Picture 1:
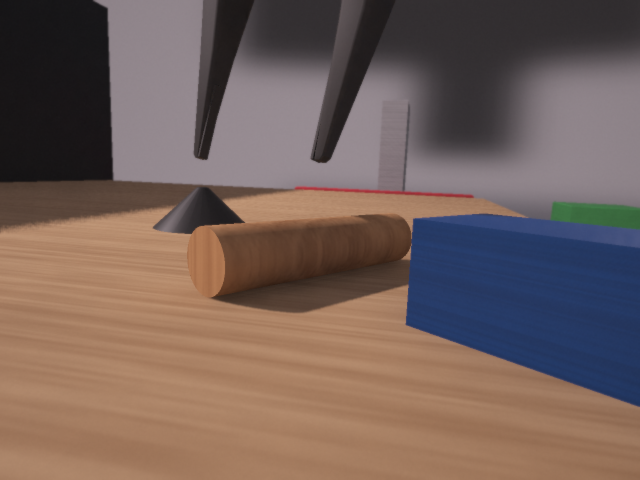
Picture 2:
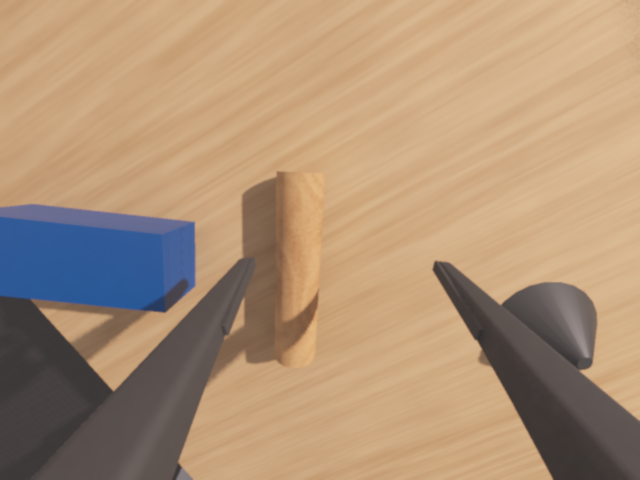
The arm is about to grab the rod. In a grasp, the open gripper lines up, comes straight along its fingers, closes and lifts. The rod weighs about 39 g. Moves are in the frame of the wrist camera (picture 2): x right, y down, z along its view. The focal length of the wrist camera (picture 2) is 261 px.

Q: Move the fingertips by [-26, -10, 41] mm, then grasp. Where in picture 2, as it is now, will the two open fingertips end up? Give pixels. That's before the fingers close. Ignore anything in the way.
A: [229, 238] and [360, 241]

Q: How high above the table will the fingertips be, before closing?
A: 11 mm

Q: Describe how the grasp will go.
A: It's held firmly, and lifts cleanly.
